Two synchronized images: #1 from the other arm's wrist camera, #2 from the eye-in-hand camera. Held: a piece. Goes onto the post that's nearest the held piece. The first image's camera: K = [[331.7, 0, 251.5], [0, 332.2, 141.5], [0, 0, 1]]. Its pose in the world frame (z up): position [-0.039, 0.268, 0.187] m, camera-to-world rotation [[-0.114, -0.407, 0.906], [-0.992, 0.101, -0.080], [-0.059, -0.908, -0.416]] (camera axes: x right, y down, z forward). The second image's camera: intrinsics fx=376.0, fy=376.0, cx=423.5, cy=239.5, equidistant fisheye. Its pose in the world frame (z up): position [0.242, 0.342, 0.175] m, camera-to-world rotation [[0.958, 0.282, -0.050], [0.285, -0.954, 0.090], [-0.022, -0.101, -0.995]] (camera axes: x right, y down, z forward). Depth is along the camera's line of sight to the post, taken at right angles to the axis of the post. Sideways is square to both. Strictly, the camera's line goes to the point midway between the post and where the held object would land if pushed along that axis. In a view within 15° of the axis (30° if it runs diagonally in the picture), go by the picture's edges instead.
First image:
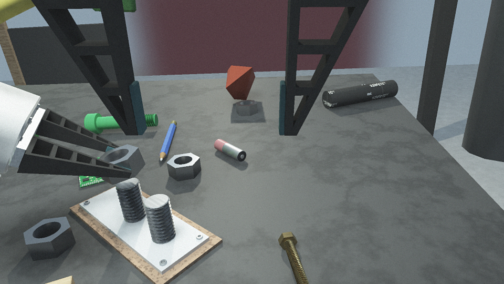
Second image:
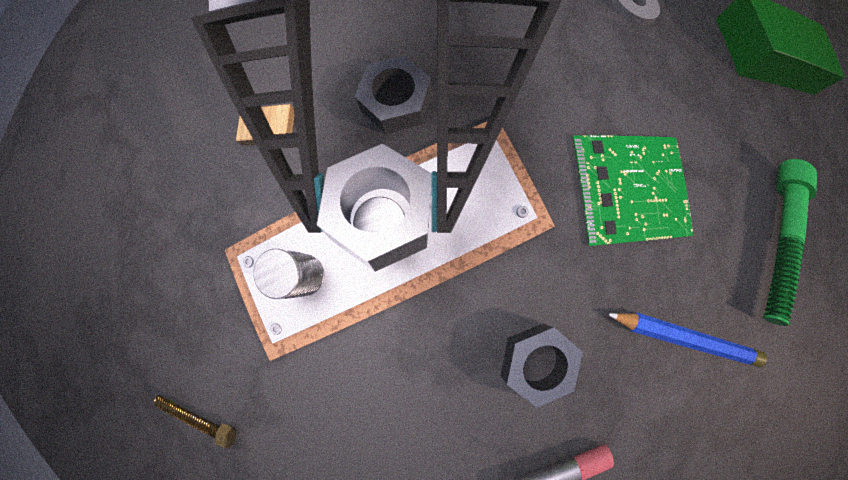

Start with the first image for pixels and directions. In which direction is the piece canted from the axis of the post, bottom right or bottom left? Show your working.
Bottom at (124, 172)
10 mm back along its center line: (119, 162)
If it were straight, that would be at (121, 161)
The difference has a component of 2.2 px left
At about 1.28 px/mm, that's 2.2 / 1.28 = 1.7 mm
Its rear end leans asin(1.7 / 10) = 10° that way, so its bottom points right
So: Right
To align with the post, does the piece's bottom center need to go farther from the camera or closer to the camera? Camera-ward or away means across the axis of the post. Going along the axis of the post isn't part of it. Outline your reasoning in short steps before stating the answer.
Bottom at (124, 172), post at (127, 182)
Gap along the axis ≈ 9.6 mm
Pushed straight on, it lands at (126, 181)
Its miss has a component of 1.2 px farther from the camera
Scale that way ≈ 0.54 px/mm
Offset = 1.2 / 0.54 = 2.2 mm
So: Closer
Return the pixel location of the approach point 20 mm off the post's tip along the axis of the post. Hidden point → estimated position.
(121, 162)
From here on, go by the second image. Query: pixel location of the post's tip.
(379, 222)
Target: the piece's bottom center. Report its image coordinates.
(381, 217)
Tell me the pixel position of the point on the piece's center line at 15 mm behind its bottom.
(375, 201)
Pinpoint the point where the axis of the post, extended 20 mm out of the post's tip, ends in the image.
(369, 212)
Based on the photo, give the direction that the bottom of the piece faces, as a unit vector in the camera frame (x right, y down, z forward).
[0.00, 0.27, 0.96]
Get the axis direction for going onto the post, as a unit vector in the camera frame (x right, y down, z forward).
[0.02, 0.10, 0.99]
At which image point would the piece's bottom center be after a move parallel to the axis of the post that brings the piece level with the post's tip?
(384, 222)
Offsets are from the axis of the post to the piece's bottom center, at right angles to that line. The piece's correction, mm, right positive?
-2.1 mm
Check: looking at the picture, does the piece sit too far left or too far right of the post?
Too far right
